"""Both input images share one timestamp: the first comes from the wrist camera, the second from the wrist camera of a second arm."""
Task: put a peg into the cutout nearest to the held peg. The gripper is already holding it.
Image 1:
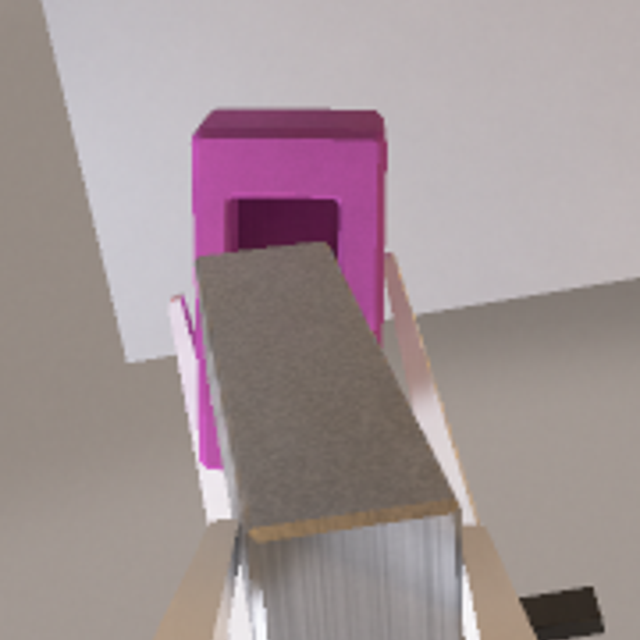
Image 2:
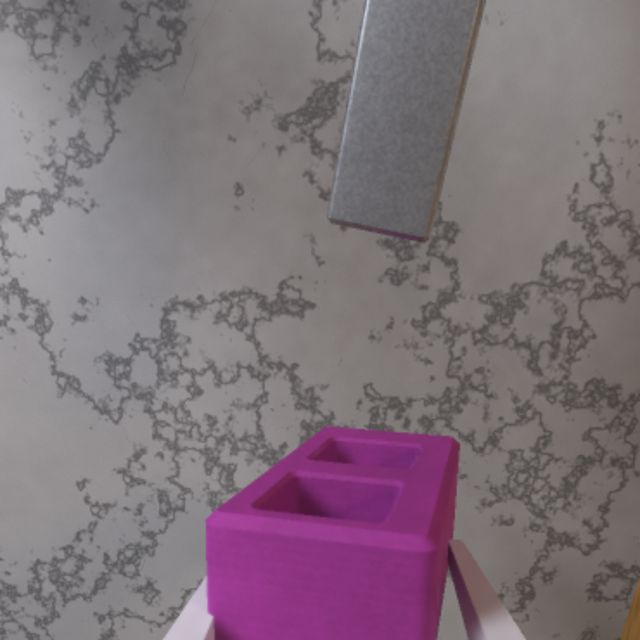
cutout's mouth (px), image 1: (283, 252)
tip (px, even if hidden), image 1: (266, 309)
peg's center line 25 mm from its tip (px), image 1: (284, 364)
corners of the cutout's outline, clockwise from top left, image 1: (227, 198), (338, 199), (337, 306), (229, 304)
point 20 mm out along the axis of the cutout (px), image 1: (277, 277)
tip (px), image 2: (380, 233)
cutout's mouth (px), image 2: (367, 451)
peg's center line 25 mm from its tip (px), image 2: (402, 126)
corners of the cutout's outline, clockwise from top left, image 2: (308, 458), (333, 437), (420, 444), (408, 468)
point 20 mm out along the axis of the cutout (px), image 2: (370, 377)
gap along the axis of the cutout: 56 mm
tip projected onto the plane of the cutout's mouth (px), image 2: (371, 447)
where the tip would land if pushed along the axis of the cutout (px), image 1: (284, 234)
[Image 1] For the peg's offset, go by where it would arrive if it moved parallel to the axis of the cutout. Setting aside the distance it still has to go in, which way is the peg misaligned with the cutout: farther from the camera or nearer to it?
Nearer
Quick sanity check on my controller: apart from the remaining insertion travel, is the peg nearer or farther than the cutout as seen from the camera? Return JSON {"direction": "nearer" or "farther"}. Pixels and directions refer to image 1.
{"direction": "nearer"}
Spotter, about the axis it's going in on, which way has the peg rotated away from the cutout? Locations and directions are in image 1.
Counterclockwise
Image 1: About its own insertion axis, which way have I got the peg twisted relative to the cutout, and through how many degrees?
Counterclockwise, through 4.7 degrees.
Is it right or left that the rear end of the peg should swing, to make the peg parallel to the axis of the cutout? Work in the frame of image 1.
left
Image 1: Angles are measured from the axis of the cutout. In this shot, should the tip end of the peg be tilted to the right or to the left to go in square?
It should be tilted to the right.
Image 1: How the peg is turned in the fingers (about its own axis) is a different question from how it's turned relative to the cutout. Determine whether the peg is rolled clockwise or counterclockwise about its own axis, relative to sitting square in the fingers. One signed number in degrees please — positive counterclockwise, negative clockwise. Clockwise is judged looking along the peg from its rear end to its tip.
4.3
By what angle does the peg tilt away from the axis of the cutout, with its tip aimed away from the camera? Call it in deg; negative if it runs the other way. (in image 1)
-1.7
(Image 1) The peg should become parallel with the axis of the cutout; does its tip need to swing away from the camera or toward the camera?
away
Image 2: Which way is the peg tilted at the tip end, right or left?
Left
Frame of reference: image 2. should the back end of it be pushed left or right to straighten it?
left
